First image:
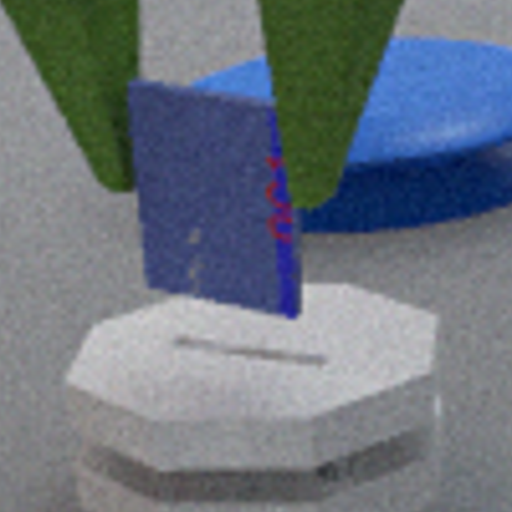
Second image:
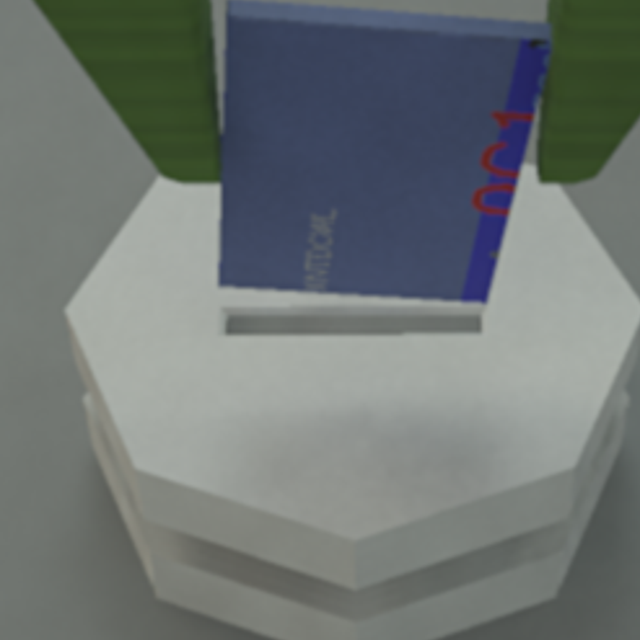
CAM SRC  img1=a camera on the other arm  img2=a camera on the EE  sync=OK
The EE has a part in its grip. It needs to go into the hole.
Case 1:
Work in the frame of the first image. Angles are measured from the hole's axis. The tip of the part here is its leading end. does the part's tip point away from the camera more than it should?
yes
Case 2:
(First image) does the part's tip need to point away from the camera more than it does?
no
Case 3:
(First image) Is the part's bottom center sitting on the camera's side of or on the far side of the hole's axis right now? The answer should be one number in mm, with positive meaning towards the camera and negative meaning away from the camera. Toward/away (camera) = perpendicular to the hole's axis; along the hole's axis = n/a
4.6
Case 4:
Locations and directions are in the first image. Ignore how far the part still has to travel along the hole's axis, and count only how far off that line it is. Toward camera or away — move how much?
4.6 mm away from the camera.
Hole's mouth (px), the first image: [246, 351]
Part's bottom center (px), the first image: [223, 300]
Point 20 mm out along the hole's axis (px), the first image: [236, 219]
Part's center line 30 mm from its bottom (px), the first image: [209, 106]
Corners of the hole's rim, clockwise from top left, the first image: [169, 344], [178, 338], [327, 358], [318, 364]
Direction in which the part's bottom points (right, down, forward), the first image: [0.12, 0.83, 0.54]
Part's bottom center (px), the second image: [353, 287]
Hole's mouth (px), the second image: [353, 320]
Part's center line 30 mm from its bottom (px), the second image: [388, 39]
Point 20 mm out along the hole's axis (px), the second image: [351, 157]
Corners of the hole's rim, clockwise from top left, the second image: [225, 311], [481, 310], [482, 330], [224, 330]
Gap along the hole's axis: 9.7 mm
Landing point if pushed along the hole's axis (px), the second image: [354, 362]
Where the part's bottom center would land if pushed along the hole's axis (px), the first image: [228, 364]
